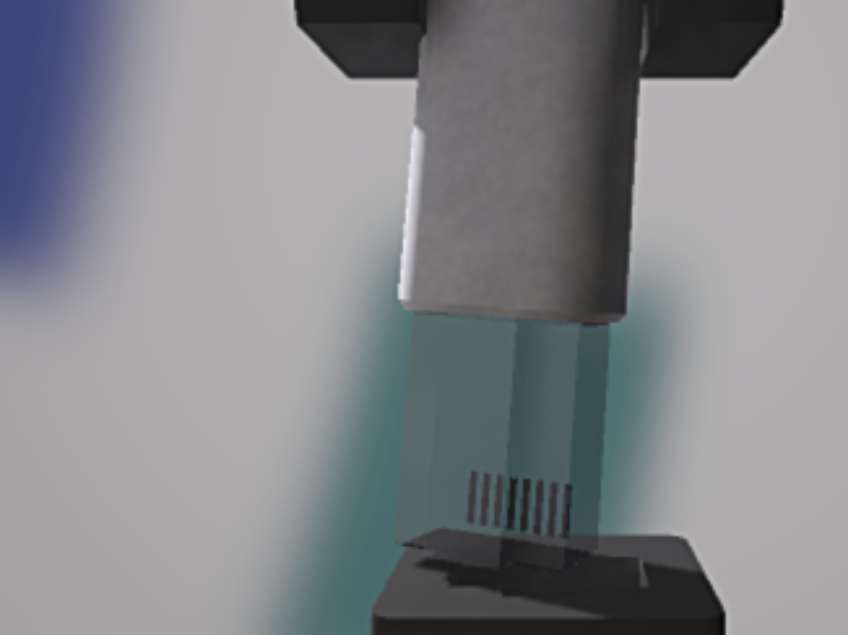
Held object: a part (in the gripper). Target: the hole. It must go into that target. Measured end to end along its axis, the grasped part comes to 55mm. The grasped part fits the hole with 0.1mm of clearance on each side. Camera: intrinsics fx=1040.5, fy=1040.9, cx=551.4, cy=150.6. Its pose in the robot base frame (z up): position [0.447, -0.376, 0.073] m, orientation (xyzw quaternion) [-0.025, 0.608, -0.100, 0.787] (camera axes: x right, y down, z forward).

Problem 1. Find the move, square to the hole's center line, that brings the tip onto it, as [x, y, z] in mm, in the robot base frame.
[-2.2, -0.8, -4.0]
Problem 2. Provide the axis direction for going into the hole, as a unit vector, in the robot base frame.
[0.00, 0.98, -0.19]
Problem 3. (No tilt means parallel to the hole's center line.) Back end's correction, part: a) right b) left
b
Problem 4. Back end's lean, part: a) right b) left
a
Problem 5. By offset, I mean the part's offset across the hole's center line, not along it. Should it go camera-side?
Yes.
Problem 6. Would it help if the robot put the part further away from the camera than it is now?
No
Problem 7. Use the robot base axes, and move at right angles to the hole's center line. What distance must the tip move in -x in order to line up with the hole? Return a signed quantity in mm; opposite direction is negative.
2.2
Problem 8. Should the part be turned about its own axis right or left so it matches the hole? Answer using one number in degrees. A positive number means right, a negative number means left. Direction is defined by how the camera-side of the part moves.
21
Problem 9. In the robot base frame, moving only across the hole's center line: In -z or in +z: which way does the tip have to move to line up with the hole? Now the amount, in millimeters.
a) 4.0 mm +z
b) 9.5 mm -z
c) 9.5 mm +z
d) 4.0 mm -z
d
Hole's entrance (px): (548, 570)
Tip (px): (496, 548)
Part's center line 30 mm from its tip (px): (529, 95)
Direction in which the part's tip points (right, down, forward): [-0.07, 0.99, -0.13]
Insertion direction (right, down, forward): [0.00, 0.99, -0.13]
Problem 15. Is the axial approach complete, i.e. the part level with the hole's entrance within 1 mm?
Yes
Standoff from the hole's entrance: 0.6 mm
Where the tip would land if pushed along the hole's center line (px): (496, 557)
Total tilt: 4 degrees
